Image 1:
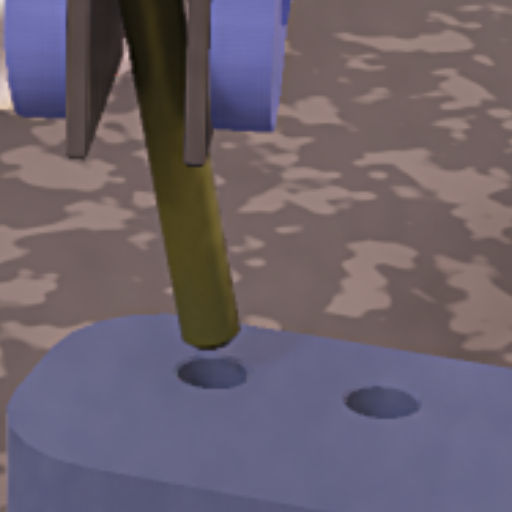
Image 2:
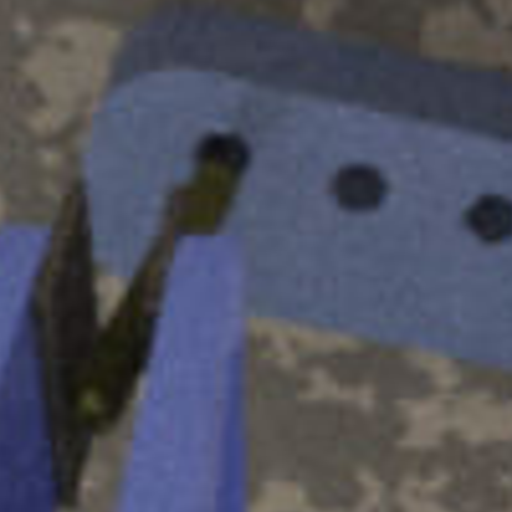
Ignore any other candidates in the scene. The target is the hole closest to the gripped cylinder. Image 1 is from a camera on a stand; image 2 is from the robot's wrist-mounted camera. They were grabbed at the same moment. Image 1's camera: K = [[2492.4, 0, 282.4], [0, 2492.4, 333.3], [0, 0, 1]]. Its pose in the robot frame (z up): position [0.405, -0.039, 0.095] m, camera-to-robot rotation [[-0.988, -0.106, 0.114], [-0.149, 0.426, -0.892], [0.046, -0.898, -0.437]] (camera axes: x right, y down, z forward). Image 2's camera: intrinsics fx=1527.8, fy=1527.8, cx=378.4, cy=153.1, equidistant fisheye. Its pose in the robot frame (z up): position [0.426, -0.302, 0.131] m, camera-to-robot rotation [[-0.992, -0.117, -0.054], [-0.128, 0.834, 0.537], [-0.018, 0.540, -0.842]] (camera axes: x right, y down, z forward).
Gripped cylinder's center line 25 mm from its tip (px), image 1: [159, 49]
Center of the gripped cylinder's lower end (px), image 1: [212, 342]
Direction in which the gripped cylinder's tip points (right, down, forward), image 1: [0.15, 0.90, 0.42]
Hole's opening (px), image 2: [223, 158]
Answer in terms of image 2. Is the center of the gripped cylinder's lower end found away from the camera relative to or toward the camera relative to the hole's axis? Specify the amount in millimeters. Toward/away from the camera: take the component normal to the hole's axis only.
0 mm
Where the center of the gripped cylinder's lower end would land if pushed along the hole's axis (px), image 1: [211, 373]
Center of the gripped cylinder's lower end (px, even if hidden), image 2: [219, 177]
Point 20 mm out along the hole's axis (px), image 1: [222, 141]
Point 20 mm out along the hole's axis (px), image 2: [200, 279]
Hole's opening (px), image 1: [213, 371]
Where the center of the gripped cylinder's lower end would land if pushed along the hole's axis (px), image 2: [222, 162]
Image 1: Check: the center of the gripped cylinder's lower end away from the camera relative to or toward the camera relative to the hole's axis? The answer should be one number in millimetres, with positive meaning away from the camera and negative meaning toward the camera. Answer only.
0
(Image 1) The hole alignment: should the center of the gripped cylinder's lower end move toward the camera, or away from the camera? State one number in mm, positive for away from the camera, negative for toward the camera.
0
